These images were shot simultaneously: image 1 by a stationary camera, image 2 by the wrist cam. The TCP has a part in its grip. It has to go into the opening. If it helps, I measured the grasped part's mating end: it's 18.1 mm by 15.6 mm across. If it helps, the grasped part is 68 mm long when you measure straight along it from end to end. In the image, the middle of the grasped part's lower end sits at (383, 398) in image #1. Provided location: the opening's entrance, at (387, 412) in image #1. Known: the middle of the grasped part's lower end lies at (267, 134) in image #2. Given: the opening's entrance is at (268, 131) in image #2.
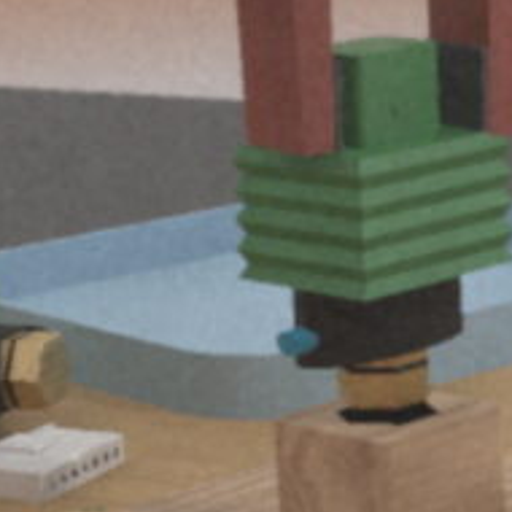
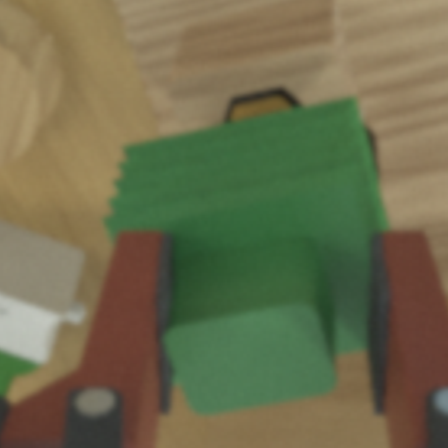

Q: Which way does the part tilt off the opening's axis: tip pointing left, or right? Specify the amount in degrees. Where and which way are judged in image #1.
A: 0 degrees

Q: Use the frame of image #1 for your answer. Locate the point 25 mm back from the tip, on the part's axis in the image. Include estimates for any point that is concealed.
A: (377, 270)

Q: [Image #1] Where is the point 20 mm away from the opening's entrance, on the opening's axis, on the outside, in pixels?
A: (382, 309)

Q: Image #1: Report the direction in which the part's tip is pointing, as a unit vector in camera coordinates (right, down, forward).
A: [0.05, 0.99, 0.12]

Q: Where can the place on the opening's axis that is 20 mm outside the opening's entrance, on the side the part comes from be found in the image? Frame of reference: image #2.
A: (264, 184)

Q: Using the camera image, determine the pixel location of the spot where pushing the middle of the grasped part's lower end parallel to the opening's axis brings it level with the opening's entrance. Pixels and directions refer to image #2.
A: (268, 127)

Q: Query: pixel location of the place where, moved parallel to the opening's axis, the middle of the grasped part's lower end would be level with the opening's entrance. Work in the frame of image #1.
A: (384, 411)
